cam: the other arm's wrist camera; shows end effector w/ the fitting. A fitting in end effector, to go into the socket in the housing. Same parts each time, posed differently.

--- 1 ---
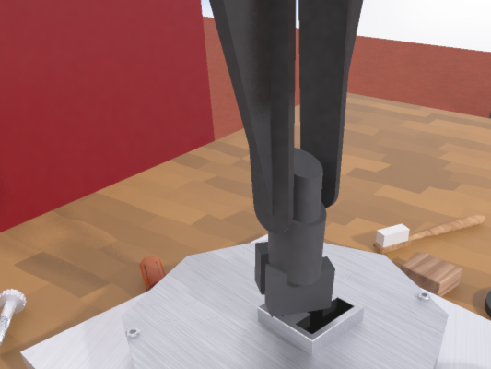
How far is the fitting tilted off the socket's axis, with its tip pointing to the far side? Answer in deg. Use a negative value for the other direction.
0
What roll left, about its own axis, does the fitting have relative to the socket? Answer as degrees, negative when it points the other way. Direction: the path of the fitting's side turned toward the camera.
28
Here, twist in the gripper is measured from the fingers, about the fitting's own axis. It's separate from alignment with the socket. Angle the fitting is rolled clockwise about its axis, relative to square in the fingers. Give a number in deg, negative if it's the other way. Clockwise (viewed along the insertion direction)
32
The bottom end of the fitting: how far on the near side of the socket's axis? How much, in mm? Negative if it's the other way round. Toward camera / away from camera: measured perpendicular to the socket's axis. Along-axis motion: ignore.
-6.9
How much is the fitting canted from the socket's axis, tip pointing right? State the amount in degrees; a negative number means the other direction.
-3
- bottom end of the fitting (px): (291, 295)
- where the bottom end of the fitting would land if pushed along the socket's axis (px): (291, 297)

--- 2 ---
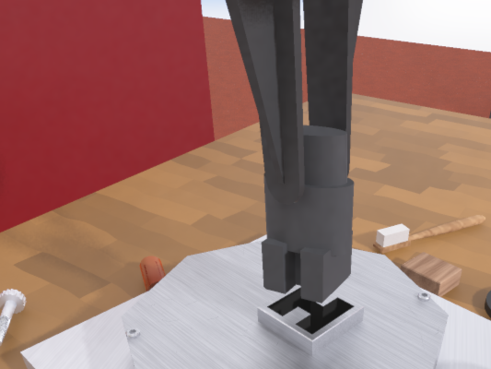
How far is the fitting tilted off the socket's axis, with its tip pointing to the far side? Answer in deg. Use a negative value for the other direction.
-6
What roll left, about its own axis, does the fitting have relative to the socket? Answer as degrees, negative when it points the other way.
-16
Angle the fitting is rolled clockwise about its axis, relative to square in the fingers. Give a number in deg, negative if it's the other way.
-16
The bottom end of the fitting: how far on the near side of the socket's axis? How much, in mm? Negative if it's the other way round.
1.6
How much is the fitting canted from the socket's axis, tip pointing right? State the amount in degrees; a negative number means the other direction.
1
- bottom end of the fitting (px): (308, 282)
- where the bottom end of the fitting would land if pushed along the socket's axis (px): (307, 308)

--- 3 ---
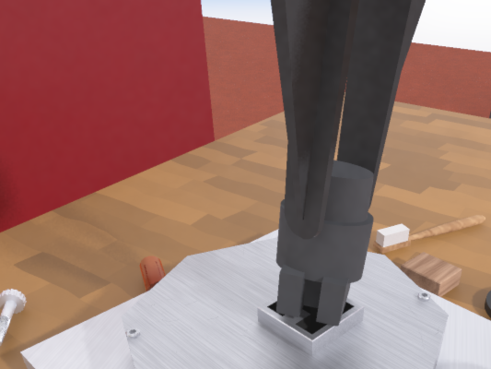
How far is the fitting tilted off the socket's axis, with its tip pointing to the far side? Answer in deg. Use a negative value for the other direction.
1
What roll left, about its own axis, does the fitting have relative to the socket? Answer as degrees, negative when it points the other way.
-31
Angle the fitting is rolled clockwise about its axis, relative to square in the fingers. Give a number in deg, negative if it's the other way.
-31
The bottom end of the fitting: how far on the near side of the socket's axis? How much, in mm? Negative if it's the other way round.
-1.5
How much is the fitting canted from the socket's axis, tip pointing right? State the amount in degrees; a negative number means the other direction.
-5
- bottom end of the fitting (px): (313, 302)
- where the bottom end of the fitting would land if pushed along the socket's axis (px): (313, 304)

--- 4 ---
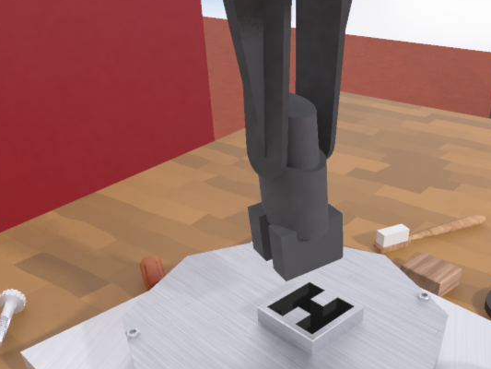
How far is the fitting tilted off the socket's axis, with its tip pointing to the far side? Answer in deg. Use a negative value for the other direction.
4
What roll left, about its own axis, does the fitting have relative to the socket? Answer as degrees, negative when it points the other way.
15
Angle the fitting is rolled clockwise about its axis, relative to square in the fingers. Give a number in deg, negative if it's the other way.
15
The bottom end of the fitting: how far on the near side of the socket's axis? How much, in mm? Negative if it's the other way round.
-3.1
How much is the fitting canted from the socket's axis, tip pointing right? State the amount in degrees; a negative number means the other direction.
4
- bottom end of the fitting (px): (297, 254)
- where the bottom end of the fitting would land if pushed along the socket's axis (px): (297, 302)

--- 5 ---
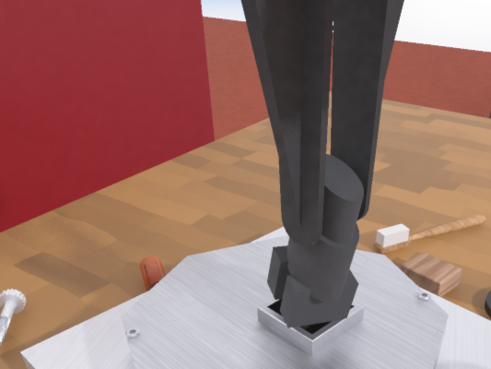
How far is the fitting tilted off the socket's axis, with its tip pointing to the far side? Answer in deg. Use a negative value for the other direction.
8
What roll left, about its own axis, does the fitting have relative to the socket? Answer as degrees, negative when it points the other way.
24
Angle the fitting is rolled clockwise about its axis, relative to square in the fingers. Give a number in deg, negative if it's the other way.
24
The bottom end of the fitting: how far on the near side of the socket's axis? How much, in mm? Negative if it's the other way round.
2.2
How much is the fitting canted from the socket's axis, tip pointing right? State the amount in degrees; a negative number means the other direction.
-10
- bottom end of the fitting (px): (305, 302)
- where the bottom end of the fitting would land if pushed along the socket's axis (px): (305, 309)

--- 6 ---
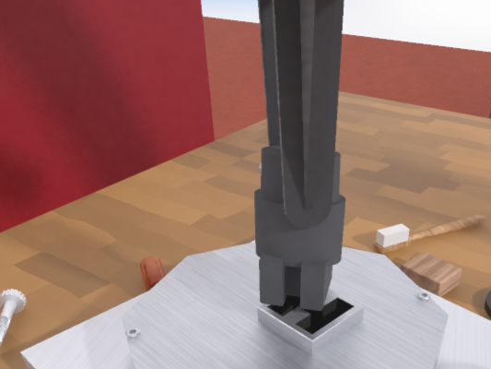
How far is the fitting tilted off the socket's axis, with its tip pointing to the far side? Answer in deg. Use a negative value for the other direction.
-4
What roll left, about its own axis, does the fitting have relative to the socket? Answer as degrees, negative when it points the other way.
-33
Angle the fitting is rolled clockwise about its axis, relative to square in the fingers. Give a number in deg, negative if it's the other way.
24
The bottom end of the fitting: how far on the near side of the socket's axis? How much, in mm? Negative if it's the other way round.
-6.2
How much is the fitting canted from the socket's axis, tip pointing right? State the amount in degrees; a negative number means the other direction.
-1
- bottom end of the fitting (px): (297, 291)
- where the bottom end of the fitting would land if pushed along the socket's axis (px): (297, 298)

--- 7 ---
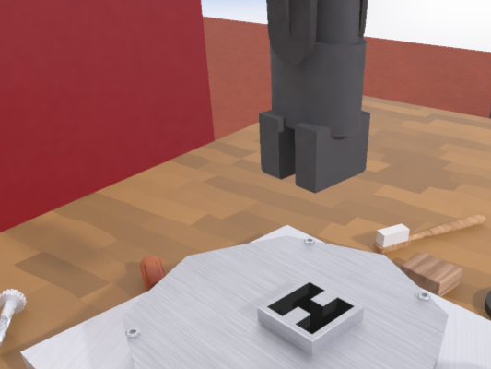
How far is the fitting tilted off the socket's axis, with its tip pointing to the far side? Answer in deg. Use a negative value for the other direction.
0
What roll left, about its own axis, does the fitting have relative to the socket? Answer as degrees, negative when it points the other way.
0
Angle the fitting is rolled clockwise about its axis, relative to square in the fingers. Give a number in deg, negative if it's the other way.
0
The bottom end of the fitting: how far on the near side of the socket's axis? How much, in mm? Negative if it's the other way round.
0.0
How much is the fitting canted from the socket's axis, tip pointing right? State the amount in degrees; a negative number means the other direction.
0
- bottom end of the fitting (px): (313, 172)
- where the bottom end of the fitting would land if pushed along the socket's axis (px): (310, 306)

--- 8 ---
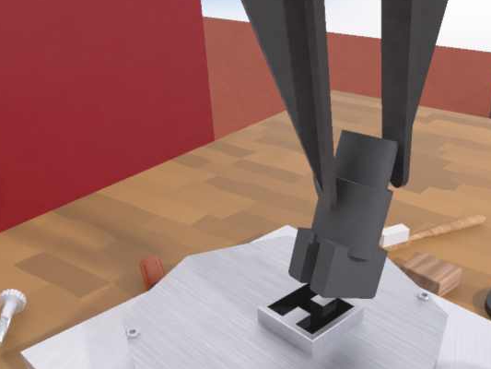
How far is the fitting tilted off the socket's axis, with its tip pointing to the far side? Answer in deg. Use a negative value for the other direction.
-19
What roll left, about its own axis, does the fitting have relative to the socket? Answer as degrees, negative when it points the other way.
15
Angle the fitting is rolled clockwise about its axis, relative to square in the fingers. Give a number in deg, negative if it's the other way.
-15
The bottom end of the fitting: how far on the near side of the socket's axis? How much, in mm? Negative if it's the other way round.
1.4
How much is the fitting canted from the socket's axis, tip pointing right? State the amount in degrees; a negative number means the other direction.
-12
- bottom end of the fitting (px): (330, 287)
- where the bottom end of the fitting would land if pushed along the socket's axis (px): (329, 309)
